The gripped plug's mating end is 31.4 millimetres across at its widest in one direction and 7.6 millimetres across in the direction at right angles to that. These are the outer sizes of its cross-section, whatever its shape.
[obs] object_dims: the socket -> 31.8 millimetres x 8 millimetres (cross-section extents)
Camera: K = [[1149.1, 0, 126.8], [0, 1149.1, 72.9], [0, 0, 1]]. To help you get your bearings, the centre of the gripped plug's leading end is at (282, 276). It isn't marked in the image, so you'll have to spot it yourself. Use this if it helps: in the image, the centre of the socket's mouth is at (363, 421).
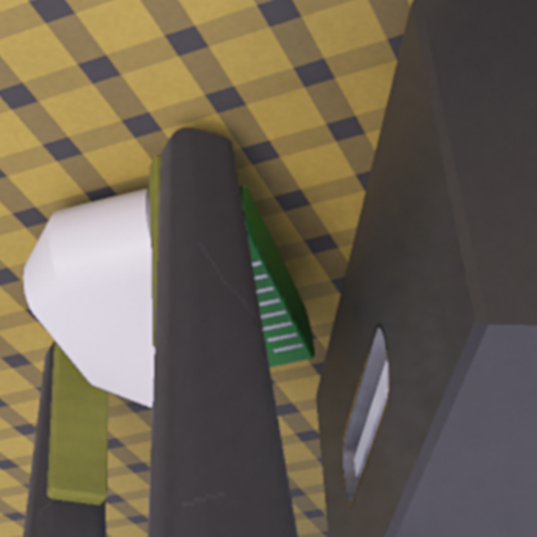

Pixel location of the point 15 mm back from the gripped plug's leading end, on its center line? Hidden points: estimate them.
(160, 303)

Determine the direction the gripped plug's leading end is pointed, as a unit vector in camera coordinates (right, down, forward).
[0.94, -0.26, -0.23]

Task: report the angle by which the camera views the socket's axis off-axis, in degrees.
80

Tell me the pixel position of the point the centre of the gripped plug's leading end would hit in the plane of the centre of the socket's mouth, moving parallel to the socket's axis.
(357, 278)

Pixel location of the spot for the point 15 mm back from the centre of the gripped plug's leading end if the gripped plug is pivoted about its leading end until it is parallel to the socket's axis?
(153, 274)

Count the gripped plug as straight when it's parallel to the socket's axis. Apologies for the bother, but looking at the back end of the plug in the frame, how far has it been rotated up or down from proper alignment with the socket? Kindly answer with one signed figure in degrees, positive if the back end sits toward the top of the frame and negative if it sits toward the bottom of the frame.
-12°

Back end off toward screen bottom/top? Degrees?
Toward screen bottom, 12°

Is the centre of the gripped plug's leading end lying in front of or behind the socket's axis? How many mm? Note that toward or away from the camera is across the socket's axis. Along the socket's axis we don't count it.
1.4 mm behind

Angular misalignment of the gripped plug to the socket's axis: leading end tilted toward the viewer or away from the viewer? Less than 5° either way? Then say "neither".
toward

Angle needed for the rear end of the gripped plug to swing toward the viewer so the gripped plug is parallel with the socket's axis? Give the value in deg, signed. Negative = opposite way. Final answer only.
16

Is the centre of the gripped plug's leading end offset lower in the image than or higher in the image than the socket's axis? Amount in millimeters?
15.9 mm higher

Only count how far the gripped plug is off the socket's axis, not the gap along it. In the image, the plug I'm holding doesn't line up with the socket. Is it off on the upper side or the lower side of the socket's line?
upper
